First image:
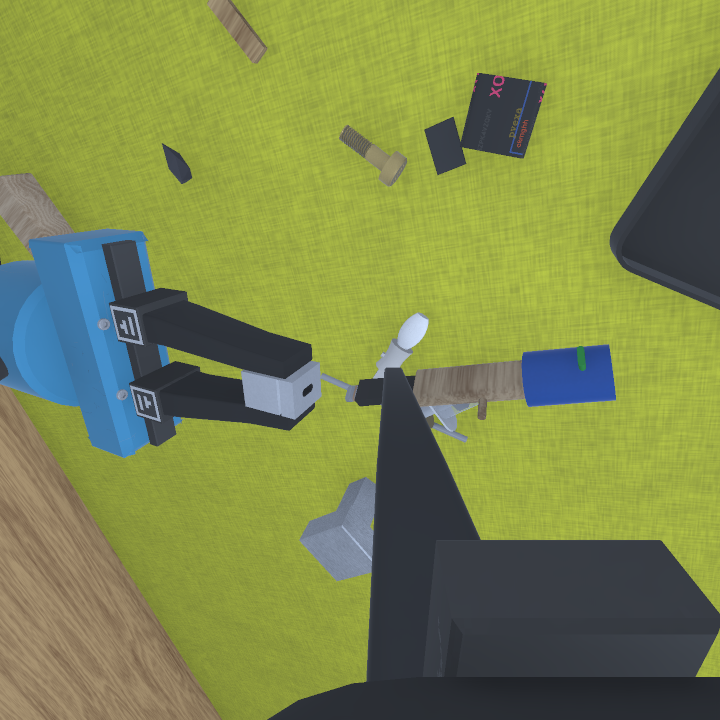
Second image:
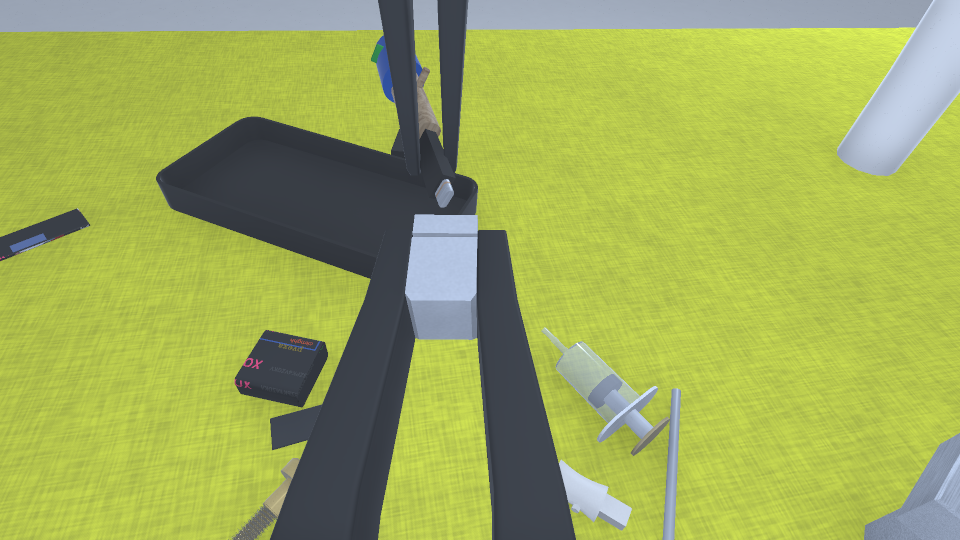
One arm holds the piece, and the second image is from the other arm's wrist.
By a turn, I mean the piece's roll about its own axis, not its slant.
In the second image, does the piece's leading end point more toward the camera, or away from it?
toward
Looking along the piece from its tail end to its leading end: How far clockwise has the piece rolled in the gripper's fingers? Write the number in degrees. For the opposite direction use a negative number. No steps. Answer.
-31
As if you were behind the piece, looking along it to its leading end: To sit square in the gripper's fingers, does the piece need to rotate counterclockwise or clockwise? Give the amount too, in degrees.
31° clockwise
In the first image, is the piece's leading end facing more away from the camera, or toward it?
away
